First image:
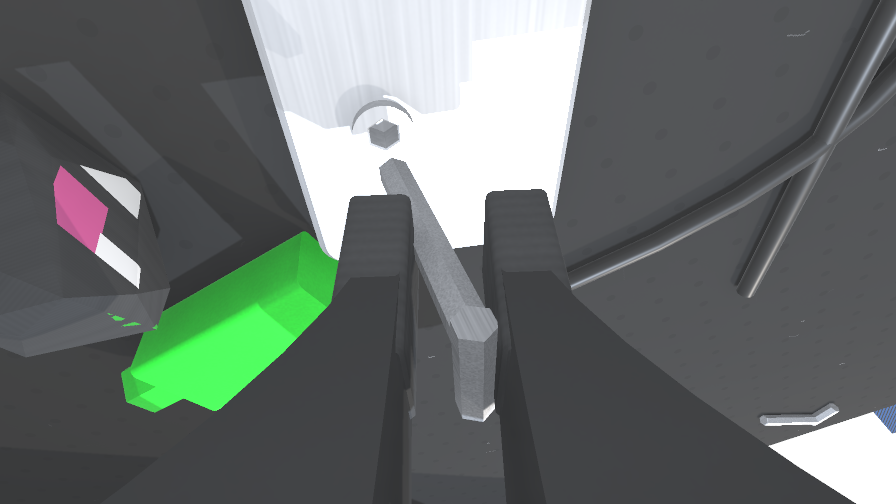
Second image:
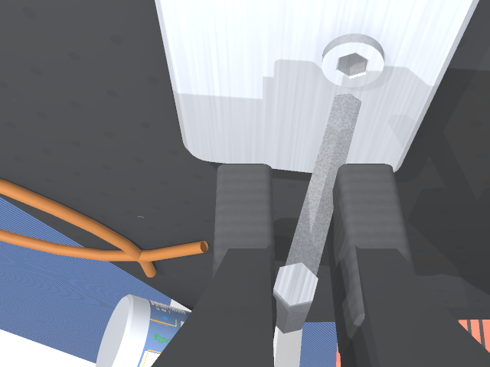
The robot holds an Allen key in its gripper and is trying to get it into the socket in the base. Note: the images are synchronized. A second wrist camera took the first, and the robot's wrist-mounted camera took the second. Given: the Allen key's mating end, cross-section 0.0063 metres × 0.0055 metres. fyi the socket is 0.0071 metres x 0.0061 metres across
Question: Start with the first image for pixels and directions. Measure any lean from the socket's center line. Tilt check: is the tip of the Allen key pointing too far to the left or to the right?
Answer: left
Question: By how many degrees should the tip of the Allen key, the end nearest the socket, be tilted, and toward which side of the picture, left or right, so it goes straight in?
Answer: 10° to the right
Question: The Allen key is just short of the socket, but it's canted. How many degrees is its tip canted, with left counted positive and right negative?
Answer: +10°
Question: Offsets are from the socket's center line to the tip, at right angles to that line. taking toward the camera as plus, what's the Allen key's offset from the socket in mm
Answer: -1 mm
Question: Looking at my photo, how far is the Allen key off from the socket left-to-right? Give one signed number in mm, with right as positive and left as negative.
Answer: +1 mm
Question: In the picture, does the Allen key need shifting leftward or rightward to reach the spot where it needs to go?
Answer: It needs shifting leftward.
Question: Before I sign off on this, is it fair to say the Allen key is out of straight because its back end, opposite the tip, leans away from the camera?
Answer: No
